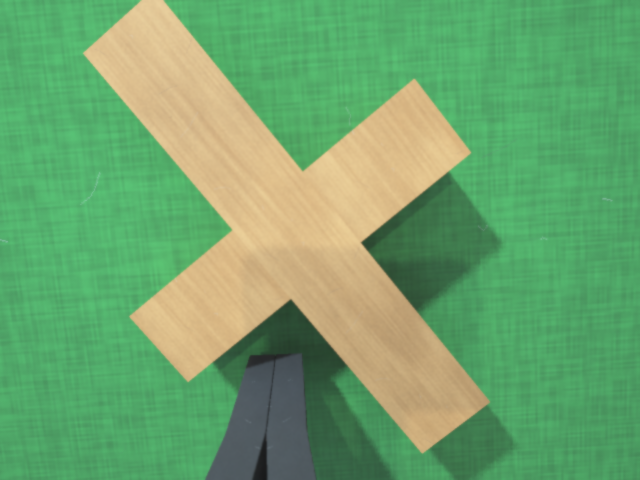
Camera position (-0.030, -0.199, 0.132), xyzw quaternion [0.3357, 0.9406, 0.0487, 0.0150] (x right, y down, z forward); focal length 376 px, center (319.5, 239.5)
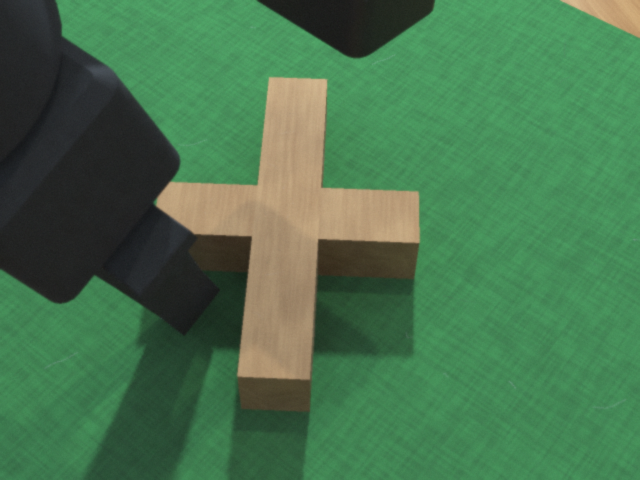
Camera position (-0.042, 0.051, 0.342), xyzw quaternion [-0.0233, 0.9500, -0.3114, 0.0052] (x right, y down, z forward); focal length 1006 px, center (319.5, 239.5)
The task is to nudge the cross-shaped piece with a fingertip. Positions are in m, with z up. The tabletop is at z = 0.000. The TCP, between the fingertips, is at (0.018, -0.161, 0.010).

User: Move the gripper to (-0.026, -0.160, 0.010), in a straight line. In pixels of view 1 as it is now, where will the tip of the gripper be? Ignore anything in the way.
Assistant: (382, 299)

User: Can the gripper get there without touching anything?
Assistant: No.

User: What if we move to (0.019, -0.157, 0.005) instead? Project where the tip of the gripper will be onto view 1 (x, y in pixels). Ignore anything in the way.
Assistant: (285, 380)
